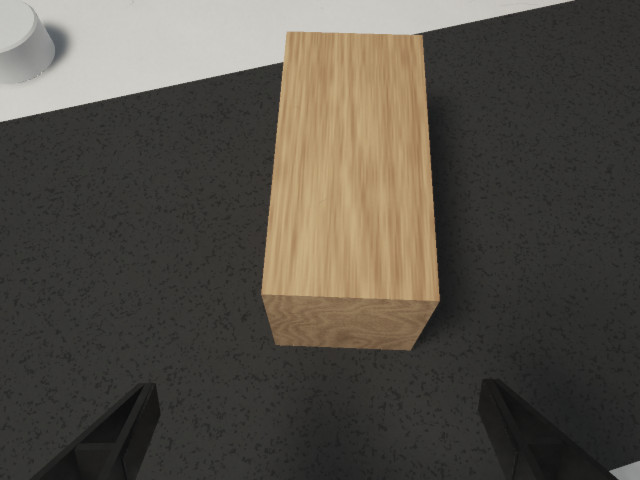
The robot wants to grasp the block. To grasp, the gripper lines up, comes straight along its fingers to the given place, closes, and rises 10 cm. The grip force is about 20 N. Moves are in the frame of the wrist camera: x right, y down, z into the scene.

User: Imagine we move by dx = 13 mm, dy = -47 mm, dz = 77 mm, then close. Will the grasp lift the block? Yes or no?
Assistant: Yes

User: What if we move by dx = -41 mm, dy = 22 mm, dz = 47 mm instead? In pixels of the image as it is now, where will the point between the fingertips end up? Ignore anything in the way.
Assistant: [193, 421]
